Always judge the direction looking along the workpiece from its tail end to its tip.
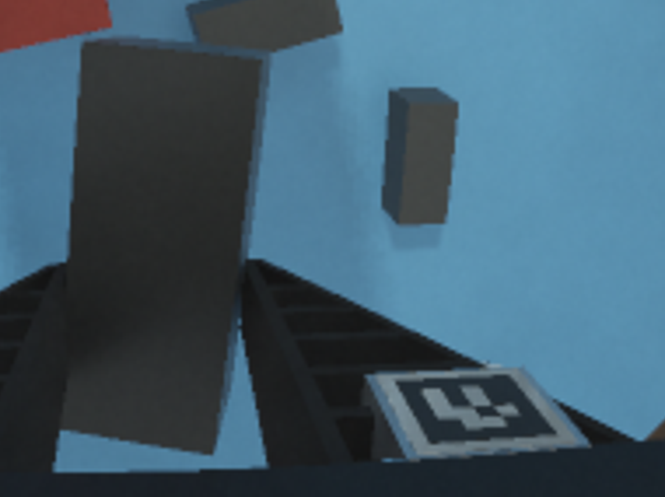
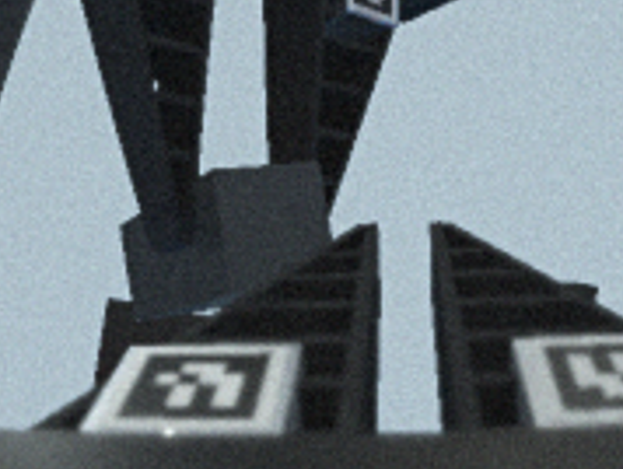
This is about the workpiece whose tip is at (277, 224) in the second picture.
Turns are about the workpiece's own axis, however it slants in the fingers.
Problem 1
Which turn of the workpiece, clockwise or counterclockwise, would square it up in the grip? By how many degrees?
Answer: 11 degrees counterclockwise
